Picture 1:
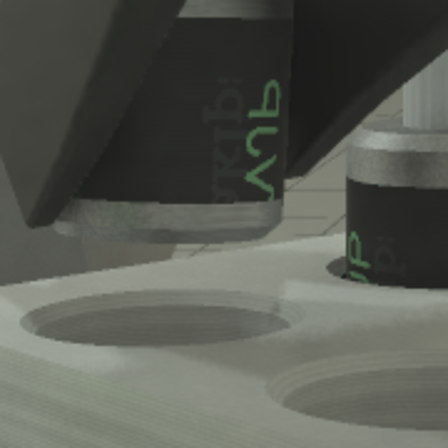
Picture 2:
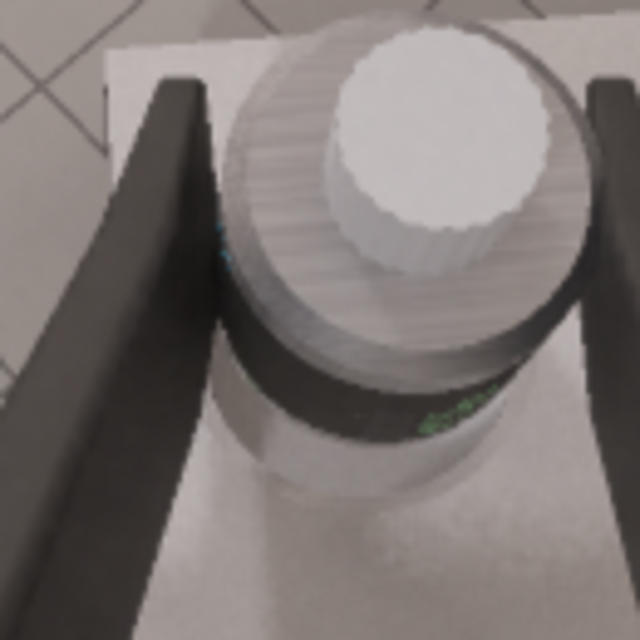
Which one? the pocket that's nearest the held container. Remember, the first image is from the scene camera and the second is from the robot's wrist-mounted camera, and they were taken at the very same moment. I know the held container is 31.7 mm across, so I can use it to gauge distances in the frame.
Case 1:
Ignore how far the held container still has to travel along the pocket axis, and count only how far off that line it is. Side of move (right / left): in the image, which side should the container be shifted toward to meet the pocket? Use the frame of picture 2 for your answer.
Left
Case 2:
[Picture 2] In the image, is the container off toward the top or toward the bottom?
Top
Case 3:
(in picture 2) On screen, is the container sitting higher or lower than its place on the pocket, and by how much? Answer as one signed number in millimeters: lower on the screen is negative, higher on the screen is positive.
+1.6 mm
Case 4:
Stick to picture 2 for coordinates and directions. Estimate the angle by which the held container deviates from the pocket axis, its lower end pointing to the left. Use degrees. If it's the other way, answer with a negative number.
+5
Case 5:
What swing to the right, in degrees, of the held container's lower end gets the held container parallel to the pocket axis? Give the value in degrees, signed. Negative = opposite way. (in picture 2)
+5
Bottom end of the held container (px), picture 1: (159, 232)
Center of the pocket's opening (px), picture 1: (161, 316)
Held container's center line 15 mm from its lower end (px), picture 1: (164, 116)
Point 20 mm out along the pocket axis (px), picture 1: (157, 164)
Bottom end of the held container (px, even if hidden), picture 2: (374, 291)
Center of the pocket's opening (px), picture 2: (362, 332)
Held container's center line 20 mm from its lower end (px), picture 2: (398, 233)
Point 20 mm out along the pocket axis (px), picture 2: (366, 284)
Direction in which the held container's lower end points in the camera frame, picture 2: [-0.15, 0.34, 0.93]
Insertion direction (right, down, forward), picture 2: [-0.07, 0.33, 0.94]
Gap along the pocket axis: 10.9 mm
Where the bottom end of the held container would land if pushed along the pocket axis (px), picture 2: (371, 317)
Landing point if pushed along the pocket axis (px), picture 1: (161, 313)
